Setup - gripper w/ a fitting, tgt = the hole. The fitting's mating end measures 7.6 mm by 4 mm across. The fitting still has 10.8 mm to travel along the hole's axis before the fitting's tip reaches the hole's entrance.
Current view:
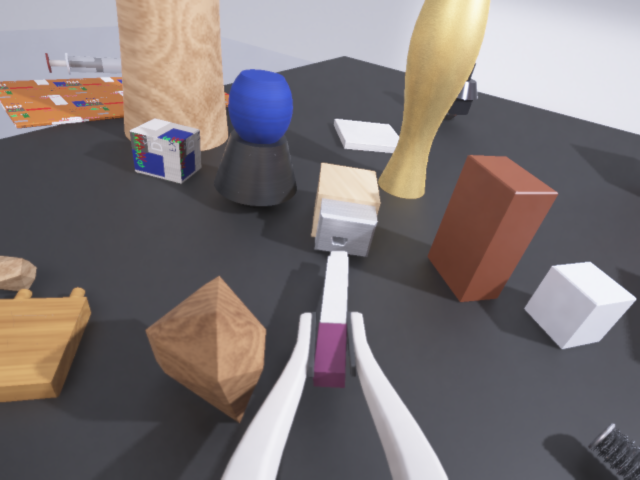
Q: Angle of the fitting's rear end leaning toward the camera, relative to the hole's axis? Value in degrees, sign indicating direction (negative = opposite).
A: 5.5
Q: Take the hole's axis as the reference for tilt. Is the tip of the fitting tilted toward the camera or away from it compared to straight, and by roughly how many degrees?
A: Away from the camera, 5.5°
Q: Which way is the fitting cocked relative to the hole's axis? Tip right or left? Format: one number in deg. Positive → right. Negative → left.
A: 2.1
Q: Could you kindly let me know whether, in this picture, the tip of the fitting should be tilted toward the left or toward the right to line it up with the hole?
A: The tip should be tilted toward the left.
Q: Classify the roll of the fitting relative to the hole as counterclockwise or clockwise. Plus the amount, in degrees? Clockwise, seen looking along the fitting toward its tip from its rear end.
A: Counterclockwise, 10.0°
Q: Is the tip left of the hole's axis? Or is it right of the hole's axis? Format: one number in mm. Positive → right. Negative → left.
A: 0.0
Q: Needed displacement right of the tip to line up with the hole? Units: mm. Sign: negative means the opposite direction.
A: 0.0
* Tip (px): [338, 254]
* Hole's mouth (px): [339, 241]
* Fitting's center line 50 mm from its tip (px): [333, 329]
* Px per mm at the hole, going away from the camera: 1.6
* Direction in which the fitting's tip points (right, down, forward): [0.07, -0.49, 0.87]
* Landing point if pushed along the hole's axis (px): [339, 241]
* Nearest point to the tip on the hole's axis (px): [338, 254]
